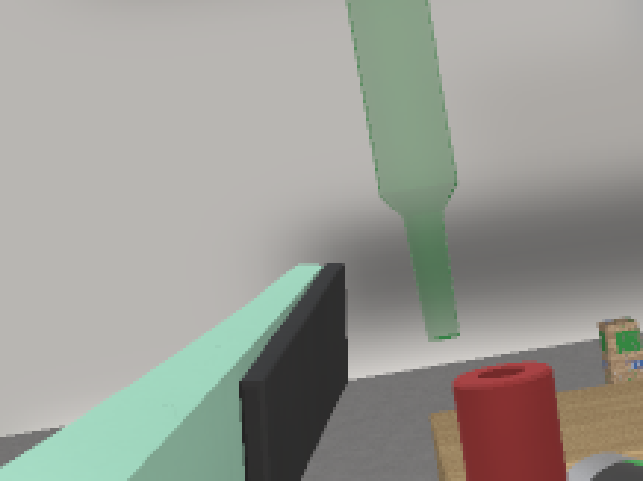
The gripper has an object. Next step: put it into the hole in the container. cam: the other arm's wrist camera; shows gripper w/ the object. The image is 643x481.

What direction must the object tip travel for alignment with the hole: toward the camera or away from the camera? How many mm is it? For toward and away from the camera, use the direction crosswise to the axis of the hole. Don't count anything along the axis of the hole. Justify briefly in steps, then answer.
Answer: Bottom at [443, 338], hole at [501, 372]
Gap along the axis ≈ 3.8 mm
Pushed straight in, it lands at [448, 369]
Its miss has a component of 10.9 px away from the camera
Scale that way ≈ 1.54 px/mm
Offset = 10.9 / 1.54 = 7.1 mm
=> 7.1 mm toward
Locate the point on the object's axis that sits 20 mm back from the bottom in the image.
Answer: [415, 171]
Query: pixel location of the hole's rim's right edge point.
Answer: [525, 368]
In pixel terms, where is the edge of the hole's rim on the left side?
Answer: [477, 376]
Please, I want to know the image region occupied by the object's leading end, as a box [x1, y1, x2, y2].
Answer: [427, 335, 459, 341]
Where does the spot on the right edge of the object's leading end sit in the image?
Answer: [459, 335]
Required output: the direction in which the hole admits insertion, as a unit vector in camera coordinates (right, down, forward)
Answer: [0.15, 0.98, 0.10]
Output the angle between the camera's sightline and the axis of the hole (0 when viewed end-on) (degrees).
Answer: 79
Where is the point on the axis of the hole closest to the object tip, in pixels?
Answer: [496, 339]
